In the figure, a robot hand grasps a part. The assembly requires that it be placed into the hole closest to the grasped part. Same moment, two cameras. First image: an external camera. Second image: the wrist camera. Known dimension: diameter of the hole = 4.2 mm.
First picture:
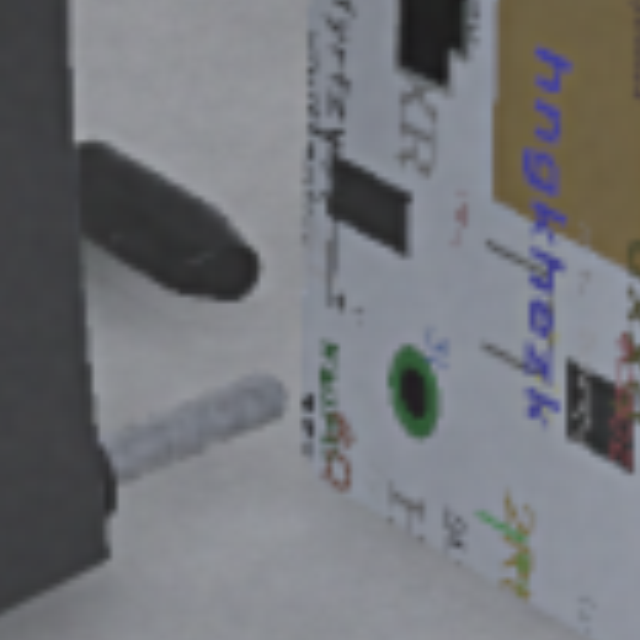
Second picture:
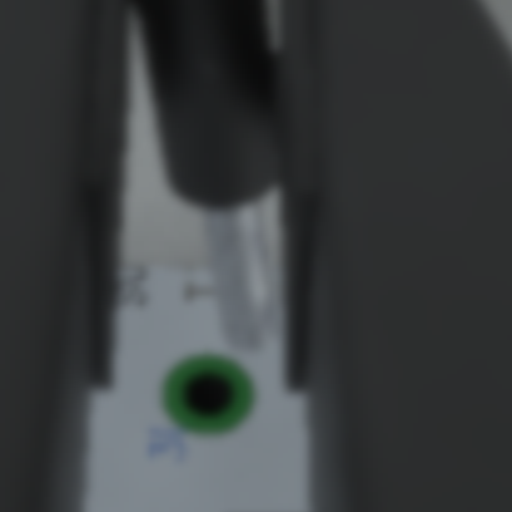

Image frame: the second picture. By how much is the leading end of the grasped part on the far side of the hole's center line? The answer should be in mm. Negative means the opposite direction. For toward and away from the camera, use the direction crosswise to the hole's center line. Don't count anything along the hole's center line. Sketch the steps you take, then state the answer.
The second picture: tip at [250, 335], hole at [208, 394]
The first picture: tip at [274, 393], hole at [414, 392]
Let g be the gap along the axis, d the offset away from the second picture's camera, and s the offset to the right in the second picture
s ≈ 2.9 mm
In the second picture it looks 4.3 mm out along the axis: 0.47 g + 0.88 d - 0.02 s = 4.3
In the first picture it looks 10.4 mm out along the axis: 0.86 g + 0.21 d + 0.46 s = 10.4
Solving: g = 10.7 mm, d = -0.8 mm
Final answer: -0.8
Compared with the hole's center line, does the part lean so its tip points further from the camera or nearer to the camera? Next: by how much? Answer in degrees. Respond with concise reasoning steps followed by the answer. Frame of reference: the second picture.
Tip at [250, 335]
30 mm back along its center line: [205, 29]
If it were straight, that would be at [265, 82]
The difference has a component of 55.8 px further from the camera
At about 13.3 px/mm, that's 55.8 / 13.3 = 4.2 mm
Its tail end leans asin(4.2 / 30) = 8° that way, so its tip points nearer to the camera
Final answer: Nearer, 8°
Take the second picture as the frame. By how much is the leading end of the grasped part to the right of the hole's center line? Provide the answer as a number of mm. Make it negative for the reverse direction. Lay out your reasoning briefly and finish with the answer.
Tip at [250, 335], hole at [208, 394]
Gap along the axis ≈ 10.6 mm
Pushed straight in, it lands at [246, 404]
Its miss has a component of 39.0 px to the right
Scale that way ≈ 13.29 px/mm
Offset = 39.0 / 13.29 = 2.9 mm
Final answer: 2.9
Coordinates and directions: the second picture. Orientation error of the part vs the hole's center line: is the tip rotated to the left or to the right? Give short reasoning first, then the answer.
Tip at [250, 335]
30 mm back along its center line: [205, 29]
If it were straight, that would be at [265, 82]
The difference has a component of 63.0 px to the left
At about 17.03 px/mm, that's 63.0 / 17.03 = 3.7 mm
Its tail end leans asin(3.7 / 30) = 7° that way, so its tip points to the right
Final answer: Right
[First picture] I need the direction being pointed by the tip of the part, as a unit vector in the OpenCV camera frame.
[0.79, -0.34, 0.51]
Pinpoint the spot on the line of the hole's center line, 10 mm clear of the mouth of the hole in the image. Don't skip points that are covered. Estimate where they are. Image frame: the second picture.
[209, 329]
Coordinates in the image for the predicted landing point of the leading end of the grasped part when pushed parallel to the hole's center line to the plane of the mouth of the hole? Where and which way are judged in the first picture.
[394, 370]
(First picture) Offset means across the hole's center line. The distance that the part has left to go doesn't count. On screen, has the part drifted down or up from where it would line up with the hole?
Up
